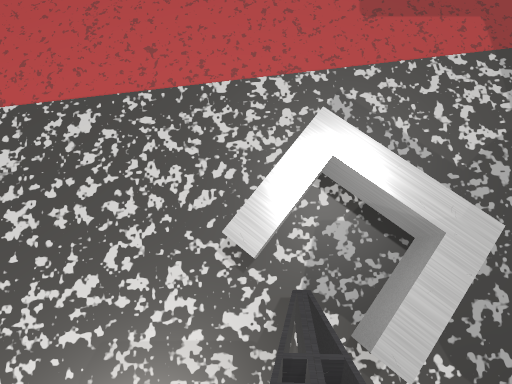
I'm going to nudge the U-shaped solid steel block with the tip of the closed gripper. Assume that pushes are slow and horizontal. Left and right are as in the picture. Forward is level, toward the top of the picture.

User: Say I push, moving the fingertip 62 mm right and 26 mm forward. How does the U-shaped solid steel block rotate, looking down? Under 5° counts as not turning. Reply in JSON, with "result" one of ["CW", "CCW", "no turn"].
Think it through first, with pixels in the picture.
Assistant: The push goes from (300, 304) to (445, 238).
In the picture, it goes mostly right.
The center of mass is at (362, 218).
The push's line passes below the center of mass.
Pushing right, below the center of mass, turns it counterclockwise.
Answer: {"result": "CCW"}
